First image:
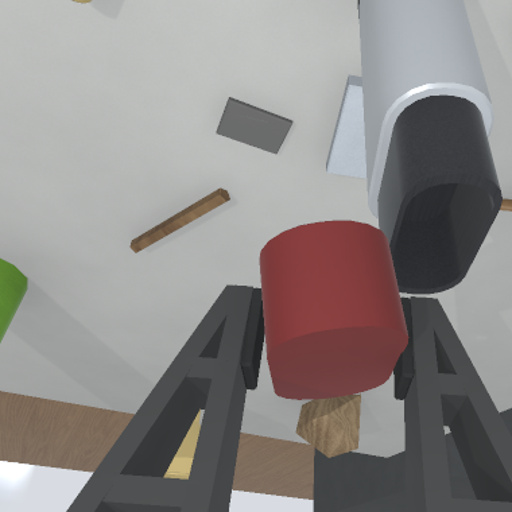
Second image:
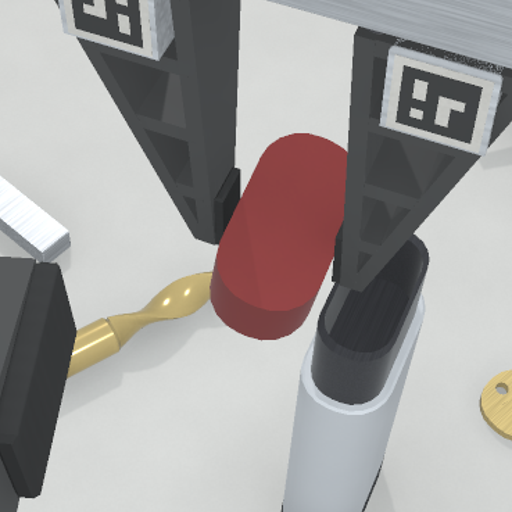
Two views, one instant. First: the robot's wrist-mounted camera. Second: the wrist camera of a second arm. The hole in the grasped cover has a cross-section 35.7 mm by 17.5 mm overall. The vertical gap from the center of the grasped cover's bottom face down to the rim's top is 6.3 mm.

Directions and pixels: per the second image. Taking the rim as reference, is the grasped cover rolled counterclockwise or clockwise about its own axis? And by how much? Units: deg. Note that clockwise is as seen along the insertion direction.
2° counterclockwise

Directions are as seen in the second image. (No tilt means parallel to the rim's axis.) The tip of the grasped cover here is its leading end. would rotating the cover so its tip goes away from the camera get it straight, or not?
no

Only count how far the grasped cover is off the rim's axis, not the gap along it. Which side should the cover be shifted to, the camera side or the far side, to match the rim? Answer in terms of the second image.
The camera side, 1 mm.

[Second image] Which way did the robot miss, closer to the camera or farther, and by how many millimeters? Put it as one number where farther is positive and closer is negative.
+1 mm

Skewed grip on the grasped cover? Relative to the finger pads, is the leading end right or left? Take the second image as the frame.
Left

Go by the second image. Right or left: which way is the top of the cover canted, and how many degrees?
Right, 6 degrees

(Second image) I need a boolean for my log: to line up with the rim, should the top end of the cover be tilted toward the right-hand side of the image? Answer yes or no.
no
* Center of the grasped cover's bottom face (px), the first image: (322,279)
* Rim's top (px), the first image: (436,243)
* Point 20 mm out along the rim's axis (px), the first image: (450,343)
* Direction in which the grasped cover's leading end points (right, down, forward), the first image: [-0.12, -0.88, 0.45]
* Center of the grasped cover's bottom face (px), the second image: (279,253)
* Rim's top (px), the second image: (374,290)
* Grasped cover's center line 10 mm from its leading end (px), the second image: (286,233)
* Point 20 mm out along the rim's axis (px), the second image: (386,235)
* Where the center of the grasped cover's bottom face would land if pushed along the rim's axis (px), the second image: (278,270)
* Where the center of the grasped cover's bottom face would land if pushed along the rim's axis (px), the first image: (322,250)

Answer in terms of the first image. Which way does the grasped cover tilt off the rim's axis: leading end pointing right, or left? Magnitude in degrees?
7° left
